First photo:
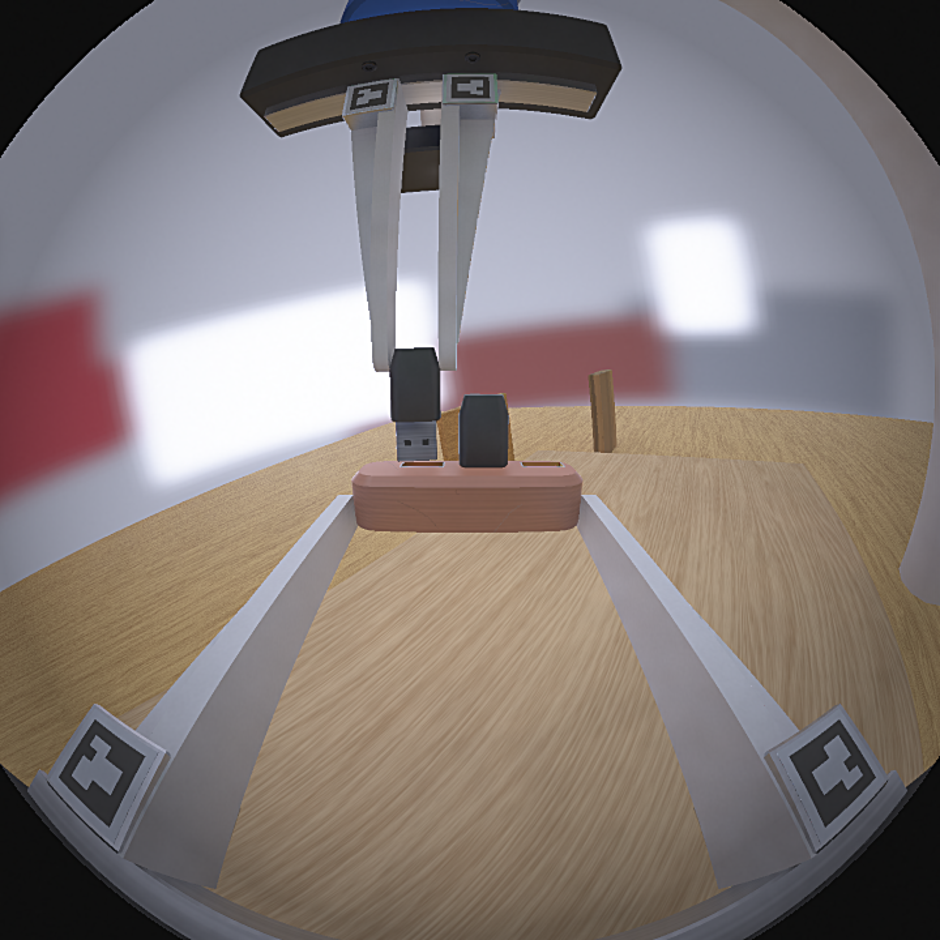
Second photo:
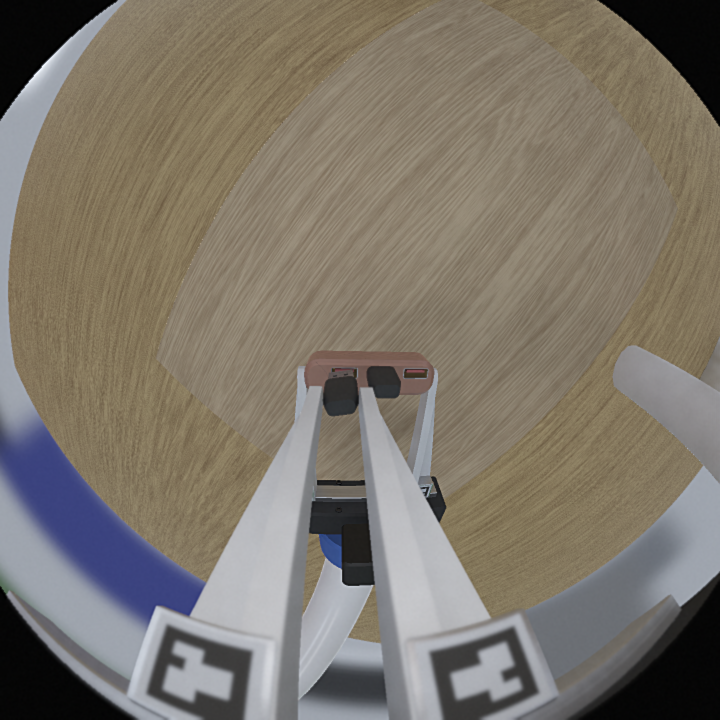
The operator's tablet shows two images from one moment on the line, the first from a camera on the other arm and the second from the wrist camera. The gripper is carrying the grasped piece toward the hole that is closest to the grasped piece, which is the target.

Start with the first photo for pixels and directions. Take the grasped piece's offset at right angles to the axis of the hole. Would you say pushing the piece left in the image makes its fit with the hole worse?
Yes
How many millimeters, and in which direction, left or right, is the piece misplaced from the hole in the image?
1.6 mm, left
